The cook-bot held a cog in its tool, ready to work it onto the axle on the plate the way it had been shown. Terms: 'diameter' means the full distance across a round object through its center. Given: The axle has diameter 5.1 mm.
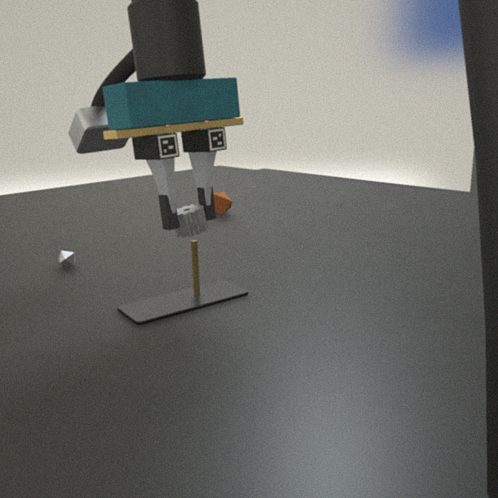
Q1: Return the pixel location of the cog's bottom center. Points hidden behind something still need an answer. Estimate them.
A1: [192, 231]

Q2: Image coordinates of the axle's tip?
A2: [194, 240]

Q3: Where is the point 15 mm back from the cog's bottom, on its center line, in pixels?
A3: [187, 213]

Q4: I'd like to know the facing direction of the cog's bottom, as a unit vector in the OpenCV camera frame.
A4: [0.21, 0.91, 0.35]

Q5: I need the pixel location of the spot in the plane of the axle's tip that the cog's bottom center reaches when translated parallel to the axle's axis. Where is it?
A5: [193, 239]

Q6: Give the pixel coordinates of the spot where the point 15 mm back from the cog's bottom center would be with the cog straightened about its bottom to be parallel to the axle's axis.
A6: [191, 212]

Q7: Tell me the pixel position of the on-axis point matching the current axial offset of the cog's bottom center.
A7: [193, 232]

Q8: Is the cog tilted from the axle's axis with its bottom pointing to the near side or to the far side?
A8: Far side

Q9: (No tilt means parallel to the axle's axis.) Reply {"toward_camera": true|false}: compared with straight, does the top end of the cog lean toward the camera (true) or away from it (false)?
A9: {"toward_camera": true}

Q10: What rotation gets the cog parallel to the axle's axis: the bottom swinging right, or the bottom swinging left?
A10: Left

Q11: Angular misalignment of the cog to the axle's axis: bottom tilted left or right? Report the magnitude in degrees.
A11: Right, 11°

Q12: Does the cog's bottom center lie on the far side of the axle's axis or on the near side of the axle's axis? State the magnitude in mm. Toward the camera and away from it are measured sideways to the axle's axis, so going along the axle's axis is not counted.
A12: Can't tell exactly from this view: probably between 6.0 mm to the near side and 7.0 mm to the far side. I'd look again from closer, or from another side.

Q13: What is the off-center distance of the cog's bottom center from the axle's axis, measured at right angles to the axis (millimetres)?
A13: 4.0 mm

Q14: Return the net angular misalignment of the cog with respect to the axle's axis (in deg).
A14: 12°
